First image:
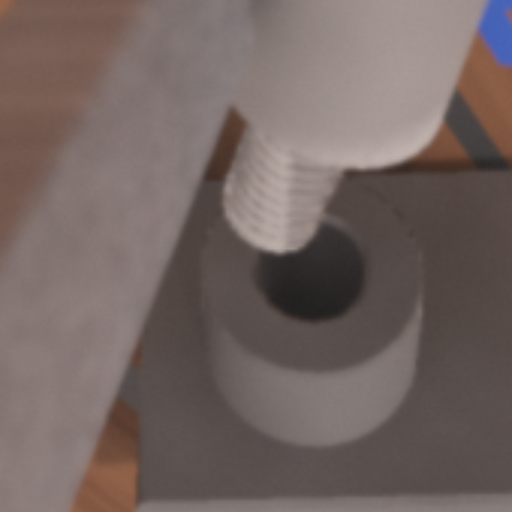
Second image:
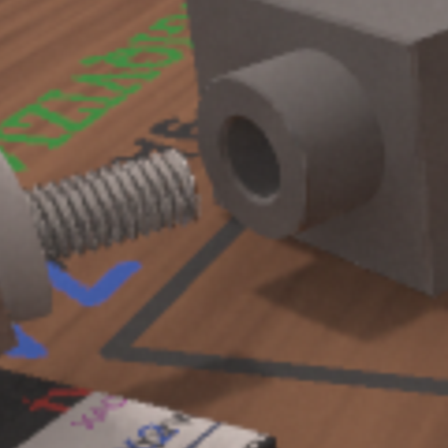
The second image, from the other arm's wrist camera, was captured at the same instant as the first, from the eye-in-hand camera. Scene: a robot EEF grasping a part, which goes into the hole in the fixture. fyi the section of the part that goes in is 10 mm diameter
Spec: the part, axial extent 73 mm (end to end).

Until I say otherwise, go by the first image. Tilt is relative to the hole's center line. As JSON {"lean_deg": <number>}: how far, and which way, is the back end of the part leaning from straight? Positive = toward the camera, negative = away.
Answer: {"lean_deg": -2}

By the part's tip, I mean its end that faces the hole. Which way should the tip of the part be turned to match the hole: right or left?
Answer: Right

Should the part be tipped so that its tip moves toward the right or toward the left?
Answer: Its tip should move toward the right.

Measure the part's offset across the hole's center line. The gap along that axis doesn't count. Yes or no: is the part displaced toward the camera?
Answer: Yes

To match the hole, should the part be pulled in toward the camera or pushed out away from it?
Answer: Pushed out

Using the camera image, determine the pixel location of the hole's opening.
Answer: (310, 264)

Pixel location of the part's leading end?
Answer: (270, 207)

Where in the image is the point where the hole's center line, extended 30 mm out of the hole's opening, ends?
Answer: (312, 72)

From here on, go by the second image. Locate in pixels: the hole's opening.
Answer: (249, 159)

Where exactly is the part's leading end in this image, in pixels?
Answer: (185, 185)

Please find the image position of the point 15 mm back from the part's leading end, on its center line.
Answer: (65, 218)

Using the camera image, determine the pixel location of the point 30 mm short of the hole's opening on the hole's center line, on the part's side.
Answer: (48, 238)

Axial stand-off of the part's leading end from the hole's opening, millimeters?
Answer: 13.1 mm

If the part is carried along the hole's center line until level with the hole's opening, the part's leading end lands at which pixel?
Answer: (268, 153)

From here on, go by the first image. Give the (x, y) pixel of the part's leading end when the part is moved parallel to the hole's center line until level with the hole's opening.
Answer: (271, 284)

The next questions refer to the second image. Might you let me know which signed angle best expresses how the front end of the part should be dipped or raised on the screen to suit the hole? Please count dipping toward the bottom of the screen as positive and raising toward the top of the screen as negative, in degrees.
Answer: -6°

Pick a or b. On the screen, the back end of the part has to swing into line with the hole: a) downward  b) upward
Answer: a

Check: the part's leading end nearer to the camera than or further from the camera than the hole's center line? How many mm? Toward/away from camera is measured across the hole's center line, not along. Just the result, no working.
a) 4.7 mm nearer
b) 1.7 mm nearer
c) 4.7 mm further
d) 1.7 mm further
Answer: a

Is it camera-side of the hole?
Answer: Yes.
